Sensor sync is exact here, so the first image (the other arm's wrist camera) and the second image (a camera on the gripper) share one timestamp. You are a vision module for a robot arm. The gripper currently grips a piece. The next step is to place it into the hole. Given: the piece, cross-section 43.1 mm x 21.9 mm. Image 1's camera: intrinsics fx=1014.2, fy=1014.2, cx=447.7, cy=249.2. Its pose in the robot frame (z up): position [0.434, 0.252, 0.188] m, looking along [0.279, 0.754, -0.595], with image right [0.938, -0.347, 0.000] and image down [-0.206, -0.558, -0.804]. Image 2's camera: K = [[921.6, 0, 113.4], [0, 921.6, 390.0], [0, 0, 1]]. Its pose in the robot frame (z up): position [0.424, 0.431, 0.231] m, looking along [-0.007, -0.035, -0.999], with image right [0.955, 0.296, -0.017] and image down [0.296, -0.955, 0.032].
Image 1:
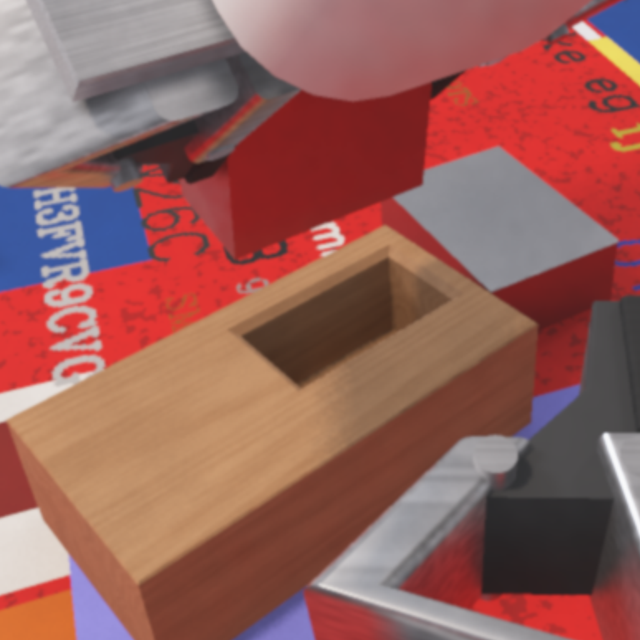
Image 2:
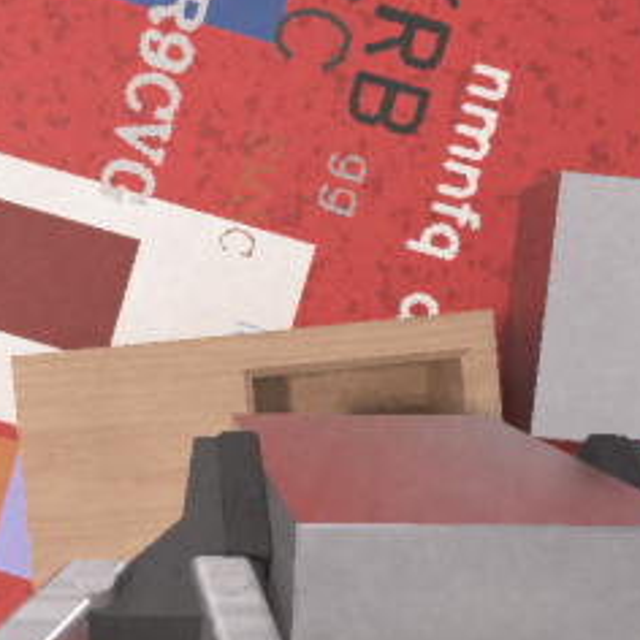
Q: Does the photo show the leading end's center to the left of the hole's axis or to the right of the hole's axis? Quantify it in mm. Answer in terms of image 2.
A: left, 11.7 mm

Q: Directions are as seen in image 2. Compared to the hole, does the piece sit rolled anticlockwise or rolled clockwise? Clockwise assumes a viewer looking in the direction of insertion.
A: clockwise

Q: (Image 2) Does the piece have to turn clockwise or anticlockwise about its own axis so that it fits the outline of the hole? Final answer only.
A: anticlockwise

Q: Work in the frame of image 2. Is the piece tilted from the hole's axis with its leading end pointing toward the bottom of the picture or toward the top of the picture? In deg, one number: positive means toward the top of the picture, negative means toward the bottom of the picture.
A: 8

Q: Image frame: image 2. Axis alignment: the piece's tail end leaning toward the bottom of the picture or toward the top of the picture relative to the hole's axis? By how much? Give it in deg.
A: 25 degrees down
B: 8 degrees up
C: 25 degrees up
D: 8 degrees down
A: D

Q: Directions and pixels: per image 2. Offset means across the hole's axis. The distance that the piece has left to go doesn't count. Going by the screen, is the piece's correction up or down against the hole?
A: The correction is up on the screen.

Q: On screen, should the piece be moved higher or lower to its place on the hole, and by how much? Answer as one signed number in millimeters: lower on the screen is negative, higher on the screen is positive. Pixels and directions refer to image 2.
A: +6.4 mm
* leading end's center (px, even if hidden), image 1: [305, 191]
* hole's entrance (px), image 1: [348, 311]
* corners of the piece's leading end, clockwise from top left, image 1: [185, 197], [363, 134], [419, 186], [236, 259]
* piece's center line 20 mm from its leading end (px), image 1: [304, 110]
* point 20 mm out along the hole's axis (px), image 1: [343, 242]
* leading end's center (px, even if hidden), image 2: [356, 477]
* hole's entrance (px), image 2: [363, 423]
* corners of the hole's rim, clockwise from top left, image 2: [253, 377], [464, 357], [473, 468], [263, 488]
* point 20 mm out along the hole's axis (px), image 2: [389, 430]
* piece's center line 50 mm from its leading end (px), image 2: [462, 588]
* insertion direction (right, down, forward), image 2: [0.02, -0.03, 1.00]
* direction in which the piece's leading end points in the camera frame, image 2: [0.01, -0.17, 0.99]
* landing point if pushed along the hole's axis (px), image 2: [308, 452]
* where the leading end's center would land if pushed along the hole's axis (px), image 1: [320, 345]
